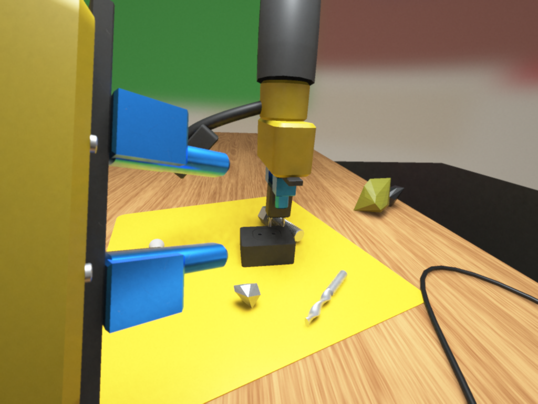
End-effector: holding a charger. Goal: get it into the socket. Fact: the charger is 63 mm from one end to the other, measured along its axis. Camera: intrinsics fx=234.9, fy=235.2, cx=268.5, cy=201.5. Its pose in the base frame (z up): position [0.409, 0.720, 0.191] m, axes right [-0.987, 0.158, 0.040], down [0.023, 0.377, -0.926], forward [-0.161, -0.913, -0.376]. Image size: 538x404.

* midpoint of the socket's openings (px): (266, 233)
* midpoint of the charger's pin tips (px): (276, 226)
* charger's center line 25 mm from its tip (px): (277, 210)
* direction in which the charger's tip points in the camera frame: [-0.08, 0.93, 0.37]
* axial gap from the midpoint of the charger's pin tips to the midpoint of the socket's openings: 3.5 mm
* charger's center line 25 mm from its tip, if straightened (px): (277, 210)
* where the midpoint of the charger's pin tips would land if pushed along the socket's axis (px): (276, 228)
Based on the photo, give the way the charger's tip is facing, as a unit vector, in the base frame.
[0.04, 0.00, -1.00]
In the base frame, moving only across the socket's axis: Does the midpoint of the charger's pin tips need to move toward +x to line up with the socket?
yes
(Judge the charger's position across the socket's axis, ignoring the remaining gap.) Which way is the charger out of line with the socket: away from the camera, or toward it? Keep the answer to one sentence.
It is out of line away from the camera.
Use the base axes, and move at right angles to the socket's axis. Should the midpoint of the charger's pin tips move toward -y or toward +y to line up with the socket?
+y
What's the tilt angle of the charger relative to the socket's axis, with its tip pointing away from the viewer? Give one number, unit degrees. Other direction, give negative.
-0.5
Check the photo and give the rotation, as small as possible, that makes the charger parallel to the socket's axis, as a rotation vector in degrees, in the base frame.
[0, 2, 0]
